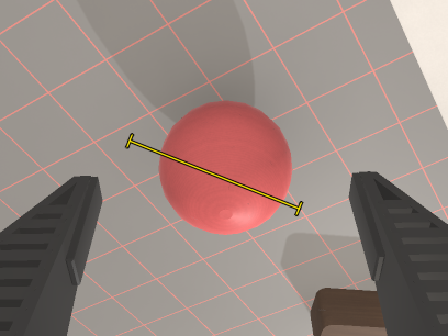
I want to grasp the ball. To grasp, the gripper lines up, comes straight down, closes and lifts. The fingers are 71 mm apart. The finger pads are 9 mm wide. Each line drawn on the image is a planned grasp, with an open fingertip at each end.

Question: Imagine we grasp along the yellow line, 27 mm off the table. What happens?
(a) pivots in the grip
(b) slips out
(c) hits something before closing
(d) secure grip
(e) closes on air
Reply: d
